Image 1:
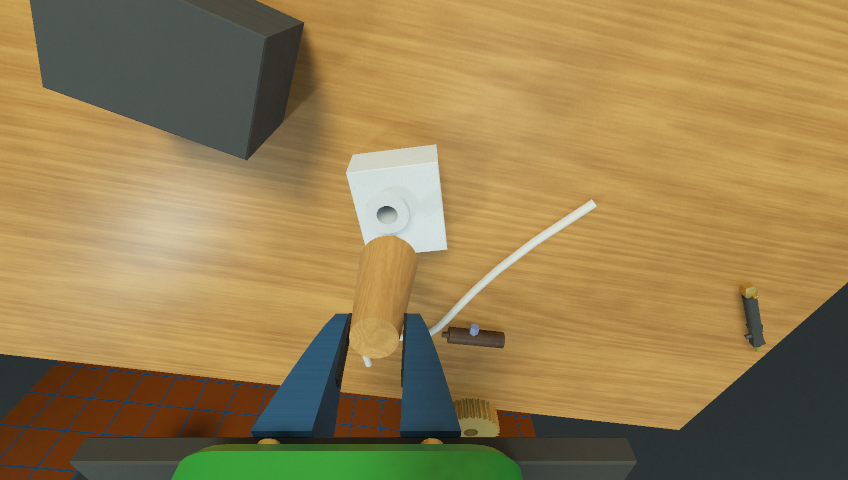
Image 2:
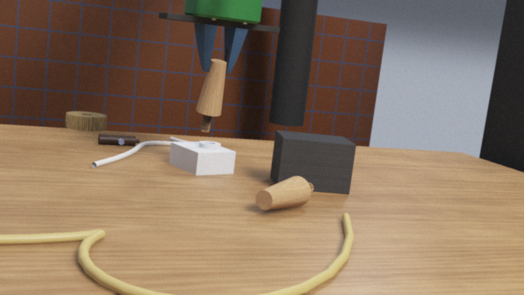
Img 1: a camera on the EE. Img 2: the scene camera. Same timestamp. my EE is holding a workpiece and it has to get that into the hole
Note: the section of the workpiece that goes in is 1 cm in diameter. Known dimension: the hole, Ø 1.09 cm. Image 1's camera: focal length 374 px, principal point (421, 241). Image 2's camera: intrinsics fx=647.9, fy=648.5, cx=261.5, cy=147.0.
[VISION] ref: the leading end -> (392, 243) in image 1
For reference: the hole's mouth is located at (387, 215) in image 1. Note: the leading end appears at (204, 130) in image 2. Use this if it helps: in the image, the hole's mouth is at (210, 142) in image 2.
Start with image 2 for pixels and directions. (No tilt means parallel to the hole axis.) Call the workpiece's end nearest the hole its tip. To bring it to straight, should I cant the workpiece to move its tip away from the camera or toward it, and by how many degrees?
Tip toward the camera, 10°

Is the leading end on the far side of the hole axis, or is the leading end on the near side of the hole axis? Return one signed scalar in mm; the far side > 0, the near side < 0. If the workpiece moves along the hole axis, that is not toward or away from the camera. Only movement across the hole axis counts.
+7

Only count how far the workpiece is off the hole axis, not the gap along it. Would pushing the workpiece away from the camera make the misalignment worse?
Yes

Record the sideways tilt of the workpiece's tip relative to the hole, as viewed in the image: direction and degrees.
Left, 6°

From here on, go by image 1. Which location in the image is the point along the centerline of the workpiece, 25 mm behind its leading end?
(387, 267)

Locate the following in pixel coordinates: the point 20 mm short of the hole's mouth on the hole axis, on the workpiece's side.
(383, 237)

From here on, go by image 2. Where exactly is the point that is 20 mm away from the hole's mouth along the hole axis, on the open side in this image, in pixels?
(212, 123)

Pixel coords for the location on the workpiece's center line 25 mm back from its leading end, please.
(209, 107)

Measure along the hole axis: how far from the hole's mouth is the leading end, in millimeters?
11 mm

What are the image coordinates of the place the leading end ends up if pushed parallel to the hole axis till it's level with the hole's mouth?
(203, 141)

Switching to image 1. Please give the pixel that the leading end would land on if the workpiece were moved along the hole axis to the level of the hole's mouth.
(393, 231)

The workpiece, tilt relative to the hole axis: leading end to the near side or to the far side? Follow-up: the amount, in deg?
12 degrees to the far side

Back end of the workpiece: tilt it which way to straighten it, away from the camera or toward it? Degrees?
Away from the camera, 12°
